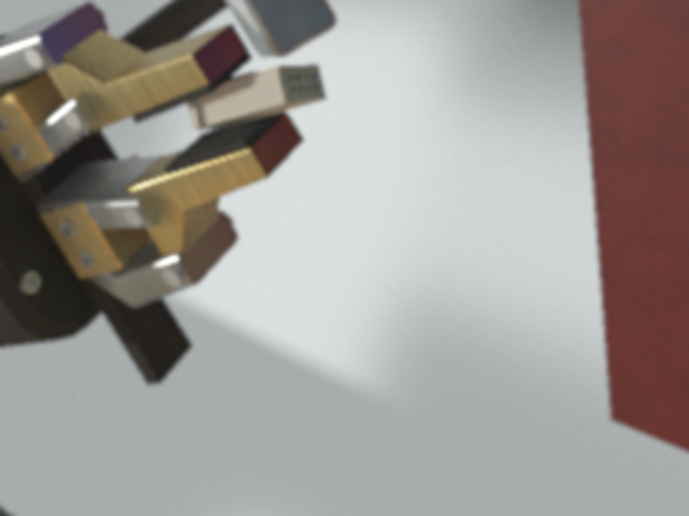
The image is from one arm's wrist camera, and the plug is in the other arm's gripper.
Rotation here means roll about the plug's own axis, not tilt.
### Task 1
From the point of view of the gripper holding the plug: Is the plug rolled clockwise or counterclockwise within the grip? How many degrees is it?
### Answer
Counterclockwise, 26°
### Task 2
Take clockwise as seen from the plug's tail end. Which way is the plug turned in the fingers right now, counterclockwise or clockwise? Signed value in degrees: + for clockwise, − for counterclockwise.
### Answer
-26
